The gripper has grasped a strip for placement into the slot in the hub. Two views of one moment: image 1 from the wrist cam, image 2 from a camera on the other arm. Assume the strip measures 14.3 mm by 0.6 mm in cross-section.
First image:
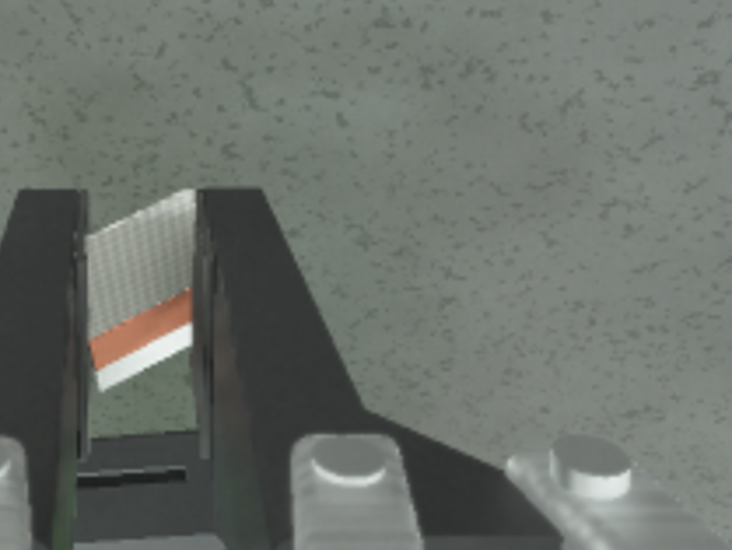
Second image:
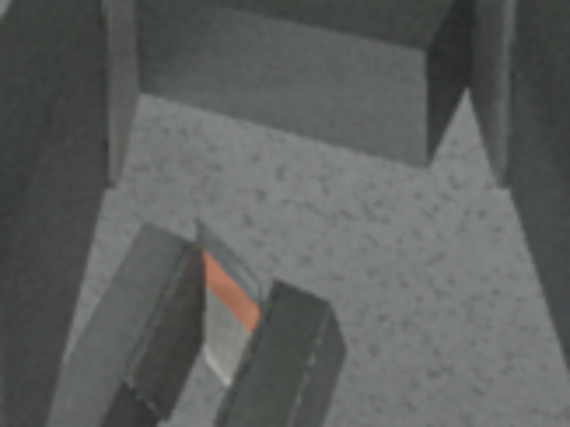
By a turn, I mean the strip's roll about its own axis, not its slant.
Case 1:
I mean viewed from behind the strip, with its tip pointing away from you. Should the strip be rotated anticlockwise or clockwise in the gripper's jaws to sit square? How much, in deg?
Clockwise, 27.3°
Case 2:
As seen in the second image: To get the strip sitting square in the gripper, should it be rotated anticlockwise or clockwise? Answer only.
Anticlockwise
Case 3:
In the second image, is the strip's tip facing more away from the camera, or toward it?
Toward
